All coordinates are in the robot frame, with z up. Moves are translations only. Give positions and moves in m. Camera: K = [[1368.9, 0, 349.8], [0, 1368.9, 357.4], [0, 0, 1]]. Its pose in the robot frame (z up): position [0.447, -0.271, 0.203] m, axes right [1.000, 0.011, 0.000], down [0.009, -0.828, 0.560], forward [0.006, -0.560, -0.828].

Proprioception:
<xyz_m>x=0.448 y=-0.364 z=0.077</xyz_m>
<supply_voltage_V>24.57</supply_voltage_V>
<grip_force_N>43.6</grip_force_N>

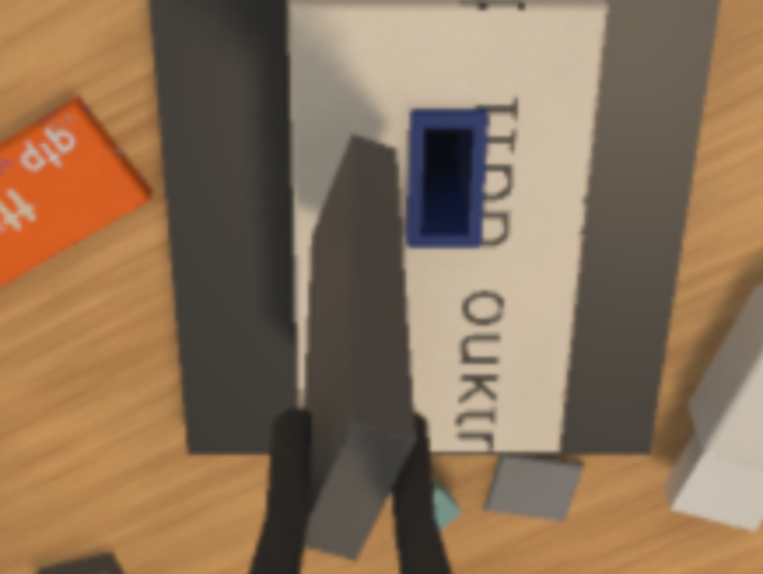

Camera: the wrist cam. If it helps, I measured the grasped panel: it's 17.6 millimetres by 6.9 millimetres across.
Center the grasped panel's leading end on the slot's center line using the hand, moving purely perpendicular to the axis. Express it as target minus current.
x=0.014 y=0.000 z=0.000

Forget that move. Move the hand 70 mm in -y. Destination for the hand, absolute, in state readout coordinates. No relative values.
x=0.448 y=-0.434 z=0.077

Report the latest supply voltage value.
24.57 V
